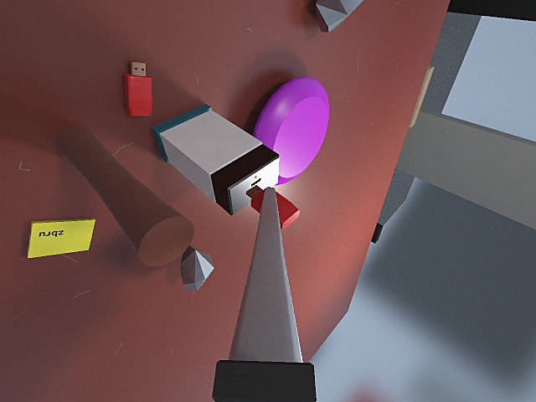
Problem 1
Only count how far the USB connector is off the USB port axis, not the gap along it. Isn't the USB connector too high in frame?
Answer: No
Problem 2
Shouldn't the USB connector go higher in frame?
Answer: Yes
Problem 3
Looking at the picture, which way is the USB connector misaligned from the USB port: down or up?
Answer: Down
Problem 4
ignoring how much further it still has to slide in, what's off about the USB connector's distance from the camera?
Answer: it's too close
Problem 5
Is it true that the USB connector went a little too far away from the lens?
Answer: No
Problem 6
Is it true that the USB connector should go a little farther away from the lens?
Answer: Yes
